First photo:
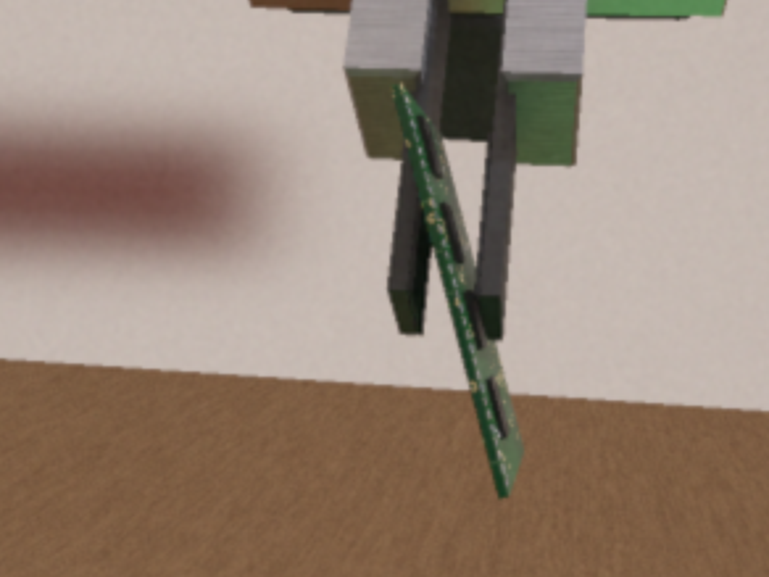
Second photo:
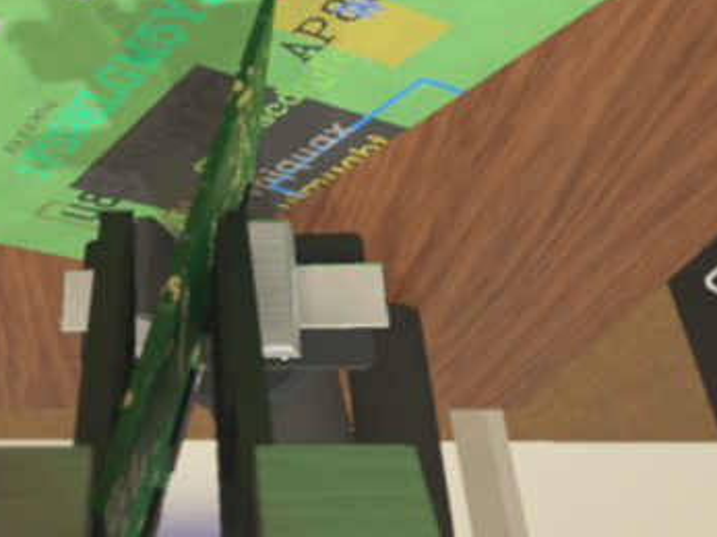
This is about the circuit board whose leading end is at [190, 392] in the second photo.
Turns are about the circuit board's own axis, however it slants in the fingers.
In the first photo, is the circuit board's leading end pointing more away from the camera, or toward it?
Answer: toward

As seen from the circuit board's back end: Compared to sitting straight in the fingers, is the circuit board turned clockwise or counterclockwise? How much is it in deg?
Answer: 18 degrees clockwise
